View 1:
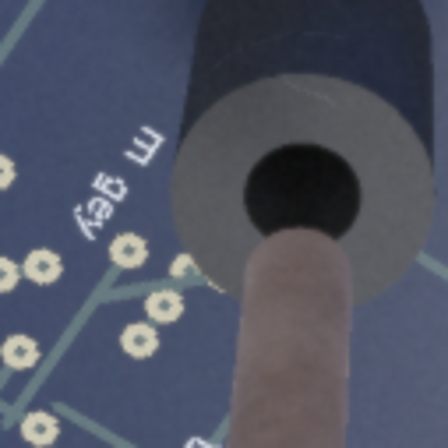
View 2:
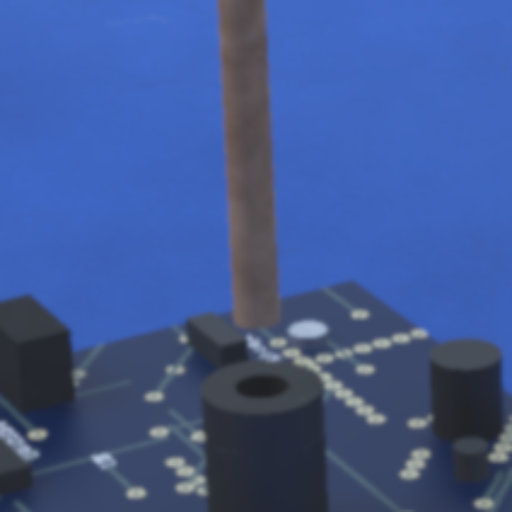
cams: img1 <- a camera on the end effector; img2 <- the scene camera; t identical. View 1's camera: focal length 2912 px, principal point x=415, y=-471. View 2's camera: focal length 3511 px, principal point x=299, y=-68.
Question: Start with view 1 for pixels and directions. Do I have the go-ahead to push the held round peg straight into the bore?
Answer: Yes. It's lined up and straight, so slide it straight in.
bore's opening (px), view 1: x=302, y=196
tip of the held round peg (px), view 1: x=298, y=276
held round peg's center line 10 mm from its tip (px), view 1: x=288, y=410
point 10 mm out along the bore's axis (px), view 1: x=292, y=315
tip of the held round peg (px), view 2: x=257, y=319
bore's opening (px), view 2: x=262, y=386
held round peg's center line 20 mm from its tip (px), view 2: x=247, y=113
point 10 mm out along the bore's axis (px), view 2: x=257, y=285
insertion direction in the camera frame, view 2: [0.04, 0.95, 0.31]
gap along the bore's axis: 6.7 mm
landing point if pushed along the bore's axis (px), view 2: x=260, y=386
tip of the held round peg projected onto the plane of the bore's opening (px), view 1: x=304, y=199
